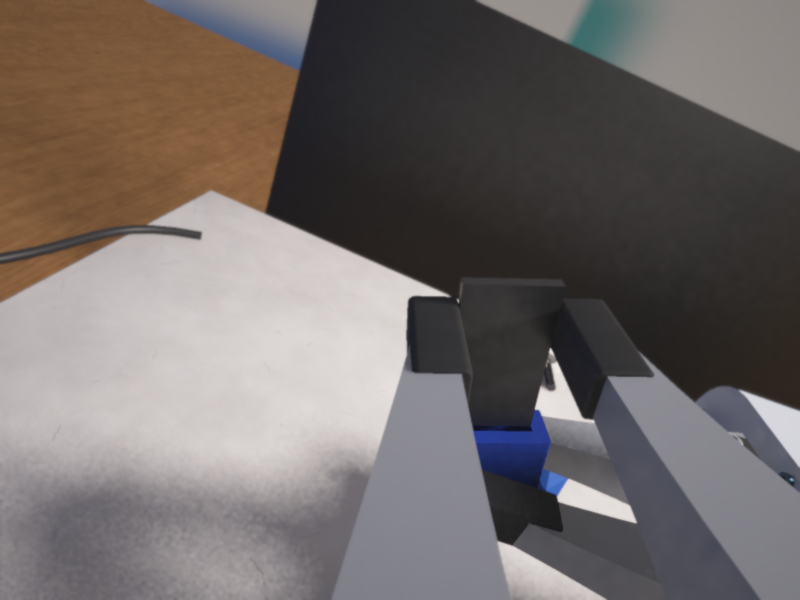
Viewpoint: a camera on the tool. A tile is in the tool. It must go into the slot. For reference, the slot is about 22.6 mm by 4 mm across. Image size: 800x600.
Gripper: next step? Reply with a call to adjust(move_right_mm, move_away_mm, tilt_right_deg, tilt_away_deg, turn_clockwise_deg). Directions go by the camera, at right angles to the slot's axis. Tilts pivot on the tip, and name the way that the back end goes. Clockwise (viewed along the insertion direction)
adjust(-0.1, -0.3, 0, 0, 0)
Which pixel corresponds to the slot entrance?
(487, 425)
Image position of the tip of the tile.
(487, 422)
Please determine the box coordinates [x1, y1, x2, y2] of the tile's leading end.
[445, 417, 530, 426]
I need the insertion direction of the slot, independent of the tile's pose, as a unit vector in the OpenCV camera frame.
[-0.03, 0.84, 0.54]
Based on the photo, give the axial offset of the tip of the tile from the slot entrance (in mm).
0.8
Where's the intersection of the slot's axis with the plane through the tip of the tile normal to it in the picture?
(487, 422)
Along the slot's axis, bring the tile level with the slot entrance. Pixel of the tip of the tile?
(487, 424)
